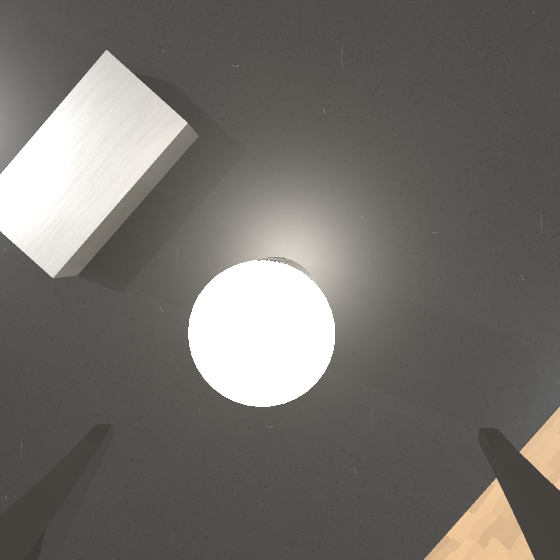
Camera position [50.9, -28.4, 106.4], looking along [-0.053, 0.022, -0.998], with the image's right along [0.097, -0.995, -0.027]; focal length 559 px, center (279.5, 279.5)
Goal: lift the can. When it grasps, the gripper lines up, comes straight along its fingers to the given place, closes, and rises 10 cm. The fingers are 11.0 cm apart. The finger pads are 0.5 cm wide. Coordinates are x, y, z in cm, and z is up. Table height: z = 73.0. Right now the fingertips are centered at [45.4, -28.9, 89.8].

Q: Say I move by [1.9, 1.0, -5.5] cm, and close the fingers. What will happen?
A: It's held firmly, and lifts cleanly.

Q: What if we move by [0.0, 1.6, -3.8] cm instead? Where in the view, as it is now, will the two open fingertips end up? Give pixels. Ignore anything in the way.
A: [103, 392] and [400, 395]
